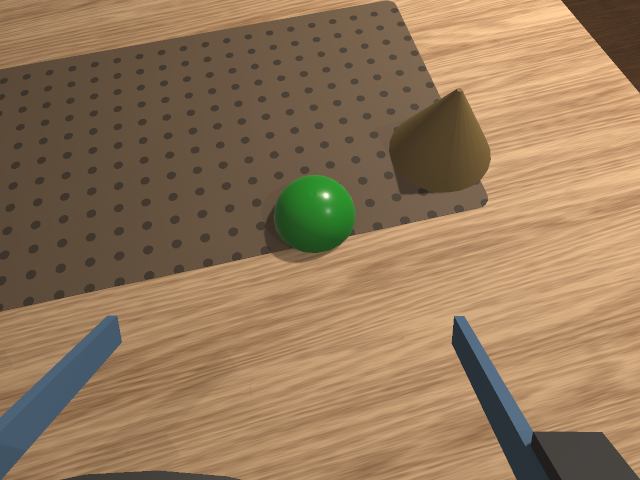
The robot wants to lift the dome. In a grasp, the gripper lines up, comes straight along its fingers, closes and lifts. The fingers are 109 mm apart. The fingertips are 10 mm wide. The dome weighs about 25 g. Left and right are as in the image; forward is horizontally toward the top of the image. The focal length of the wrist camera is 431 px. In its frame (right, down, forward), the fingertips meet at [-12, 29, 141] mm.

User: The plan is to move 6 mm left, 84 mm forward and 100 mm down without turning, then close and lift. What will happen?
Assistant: A finger catches its edge, and pushes it aside.
